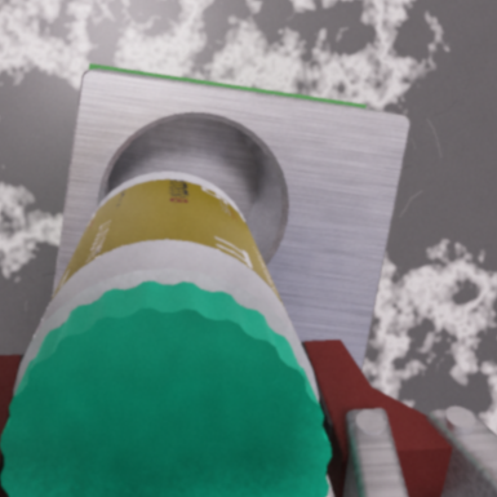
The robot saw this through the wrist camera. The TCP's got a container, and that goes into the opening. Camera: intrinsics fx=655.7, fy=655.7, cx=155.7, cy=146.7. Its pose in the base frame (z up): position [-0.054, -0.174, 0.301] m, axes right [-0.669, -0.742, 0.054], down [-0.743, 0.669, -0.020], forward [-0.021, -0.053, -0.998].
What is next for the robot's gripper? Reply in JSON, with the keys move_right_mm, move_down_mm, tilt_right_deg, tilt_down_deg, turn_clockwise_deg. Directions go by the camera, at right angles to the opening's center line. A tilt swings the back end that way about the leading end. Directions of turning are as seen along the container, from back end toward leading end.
{"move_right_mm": 9.9, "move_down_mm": -11.0, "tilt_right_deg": 3, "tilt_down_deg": -1, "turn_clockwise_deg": 0}
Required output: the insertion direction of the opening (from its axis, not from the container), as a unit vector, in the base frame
[0.09, -0.11, -0.99]
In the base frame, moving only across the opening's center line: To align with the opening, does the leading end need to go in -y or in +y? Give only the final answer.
-y
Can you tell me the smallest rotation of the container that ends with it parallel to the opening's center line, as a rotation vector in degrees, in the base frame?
[3, -1, 0]
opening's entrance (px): (193, 207)
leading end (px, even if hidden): (167, 253)
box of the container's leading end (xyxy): [89, 176, 244, 327]
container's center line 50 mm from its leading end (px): (166, 314)
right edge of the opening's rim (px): (283, 207)
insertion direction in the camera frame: [-0.03, -0.13, 0.99]
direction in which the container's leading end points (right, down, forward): [0.02, -0.14, 0.99]
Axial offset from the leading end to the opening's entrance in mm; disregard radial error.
Unclear when looking along the axis: probably 11 to 35 mm. A look from the side would settle it.
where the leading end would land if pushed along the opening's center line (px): (164, 239)
